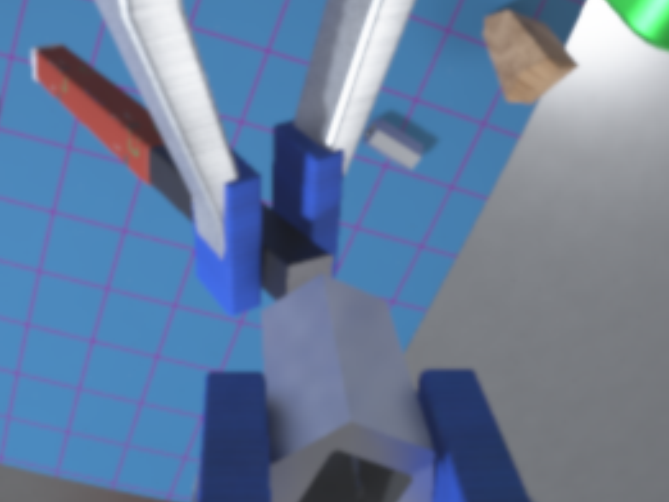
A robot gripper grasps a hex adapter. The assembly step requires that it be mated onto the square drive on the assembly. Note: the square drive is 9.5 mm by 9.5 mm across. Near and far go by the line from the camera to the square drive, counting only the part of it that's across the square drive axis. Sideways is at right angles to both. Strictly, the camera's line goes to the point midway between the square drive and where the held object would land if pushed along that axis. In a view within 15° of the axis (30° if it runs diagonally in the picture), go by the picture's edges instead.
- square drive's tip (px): (309, 283)
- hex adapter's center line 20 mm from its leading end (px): (339, 418)
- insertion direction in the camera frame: [-0.53, -0.45, 0.72]
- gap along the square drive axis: 27.2 mm
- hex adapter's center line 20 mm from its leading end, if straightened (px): (414, 416)
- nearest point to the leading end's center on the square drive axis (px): (403, 364)
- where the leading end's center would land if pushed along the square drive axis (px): (231, 250)
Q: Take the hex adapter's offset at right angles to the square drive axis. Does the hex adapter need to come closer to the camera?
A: No.
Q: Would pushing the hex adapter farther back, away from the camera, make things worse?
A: No
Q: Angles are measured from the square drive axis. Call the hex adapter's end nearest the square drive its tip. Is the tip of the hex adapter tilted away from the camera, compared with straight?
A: Yes
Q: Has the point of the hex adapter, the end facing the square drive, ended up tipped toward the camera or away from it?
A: Away from it
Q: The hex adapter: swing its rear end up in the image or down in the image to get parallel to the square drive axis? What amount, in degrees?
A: 17 degrees up
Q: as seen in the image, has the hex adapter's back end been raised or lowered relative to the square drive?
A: it's been lowered.
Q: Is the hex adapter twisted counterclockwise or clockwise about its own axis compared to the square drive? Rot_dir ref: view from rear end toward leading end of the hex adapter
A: clockwise
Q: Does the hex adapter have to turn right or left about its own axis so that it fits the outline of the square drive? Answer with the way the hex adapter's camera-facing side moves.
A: left
